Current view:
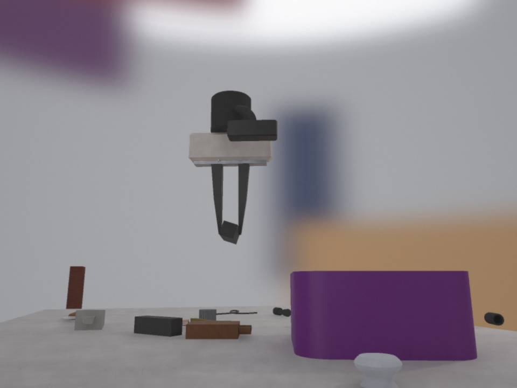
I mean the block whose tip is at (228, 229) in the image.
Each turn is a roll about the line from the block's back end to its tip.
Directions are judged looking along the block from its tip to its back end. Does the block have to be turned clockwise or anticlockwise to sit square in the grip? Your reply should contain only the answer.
Anticlockwise

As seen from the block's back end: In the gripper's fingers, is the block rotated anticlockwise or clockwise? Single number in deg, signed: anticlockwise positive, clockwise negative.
18

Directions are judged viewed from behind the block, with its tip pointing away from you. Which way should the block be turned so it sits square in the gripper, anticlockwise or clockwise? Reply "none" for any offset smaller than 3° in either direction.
Clockwise
